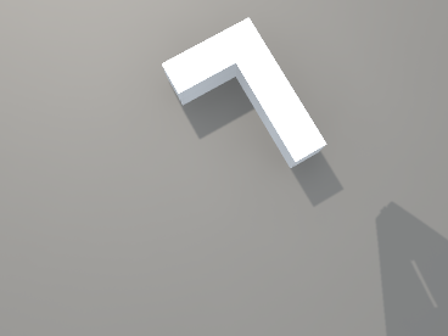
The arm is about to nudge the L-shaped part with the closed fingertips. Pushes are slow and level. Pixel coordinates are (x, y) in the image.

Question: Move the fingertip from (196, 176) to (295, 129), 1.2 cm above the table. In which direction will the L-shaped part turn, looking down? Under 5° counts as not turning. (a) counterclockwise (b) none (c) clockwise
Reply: a
